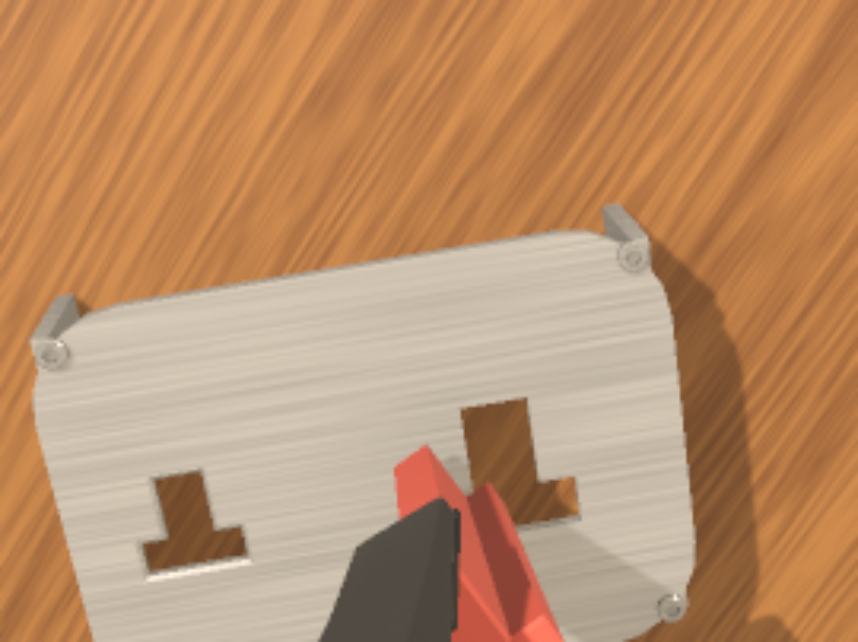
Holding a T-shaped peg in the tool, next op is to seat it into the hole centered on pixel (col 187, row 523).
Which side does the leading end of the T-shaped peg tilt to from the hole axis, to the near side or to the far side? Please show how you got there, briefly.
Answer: Leading end at (438,492)
50 mm back along its center line: (455,568)
If it were straight, that would be at (465,634)
The difference has a component of 63.6 px to the near side
At about 6.91 px/mm, that's 63.6 / 6.91 = 9.2 mm
Its tail end leans asin(9.2 / 50) = 11° that way, so its leading end points to the far side
So: Far side
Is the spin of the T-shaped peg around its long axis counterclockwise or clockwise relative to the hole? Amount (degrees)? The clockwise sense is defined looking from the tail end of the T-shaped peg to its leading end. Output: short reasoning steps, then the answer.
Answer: Across its leading end, its midline runs from (402,518) to (473,466)
Matched to the hole, that would run from (394,500) to (481,485)
So it's rolled about 26° counterclockwise
So: 26° counterclockwise
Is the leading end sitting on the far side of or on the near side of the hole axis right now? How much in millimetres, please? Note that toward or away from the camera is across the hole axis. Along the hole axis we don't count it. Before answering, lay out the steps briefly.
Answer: Leading end at (438,492), hole at (187,523)
Gap along the axis ≈ 8.2 mm
Pushed straight in, it lands at (434,474)
Its miss has a component of 51.6 px to the near side
Scale that way ≈ 5.57 px/mm
Offset = 51.6 / 5.57 = 9.3 mm
So: 9.3 mm to the near side
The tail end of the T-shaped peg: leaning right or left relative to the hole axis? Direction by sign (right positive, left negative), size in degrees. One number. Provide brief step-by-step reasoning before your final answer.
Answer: Leading end at (438,492)
50 mm back along its center line: (455,568)
If it were straight, that would be at (465,634)
The difference has a component of 12.3 px left
At about 7.61 px/mm, that's 12.3 / 7.61 = 1.6 mm
Its tail end leans asin(1.6 / 50) = 2° that way, so its leading end points right
So: -2
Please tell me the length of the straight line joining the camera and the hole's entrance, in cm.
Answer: 26.0 cm
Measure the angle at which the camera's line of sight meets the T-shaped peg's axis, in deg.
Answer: 12
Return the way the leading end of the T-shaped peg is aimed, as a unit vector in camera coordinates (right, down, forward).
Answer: [-0.08, -0.18, 0.98]
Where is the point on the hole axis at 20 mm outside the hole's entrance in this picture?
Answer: (177,574)
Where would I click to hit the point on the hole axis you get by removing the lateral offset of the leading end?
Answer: (183,543)
